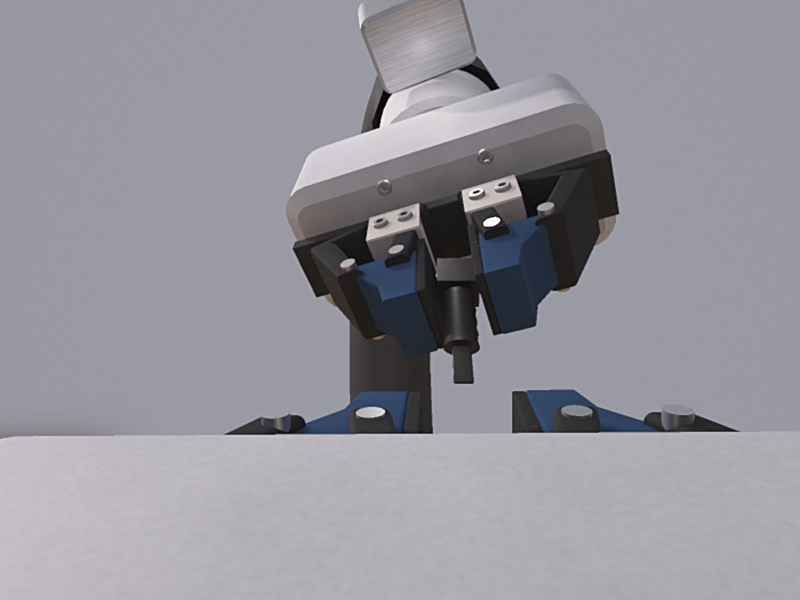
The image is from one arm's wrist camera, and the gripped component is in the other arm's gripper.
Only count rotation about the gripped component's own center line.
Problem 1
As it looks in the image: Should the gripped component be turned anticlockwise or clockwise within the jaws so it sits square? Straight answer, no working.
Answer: anticlockwise
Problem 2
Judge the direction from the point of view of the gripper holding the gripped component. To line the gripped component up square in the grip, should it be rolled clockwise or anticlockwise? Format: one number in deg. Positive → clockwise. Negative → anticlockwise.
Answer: 17
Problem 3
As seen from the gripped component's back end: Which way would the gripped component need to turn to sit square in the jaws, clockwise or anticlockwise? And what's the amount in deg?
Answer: 17 degrees clockwise
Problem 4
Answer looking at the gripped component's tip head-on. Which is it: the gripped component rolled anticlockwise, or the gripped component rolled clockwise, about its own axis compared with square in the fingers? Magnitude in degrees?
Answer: 17 degrees clockwise
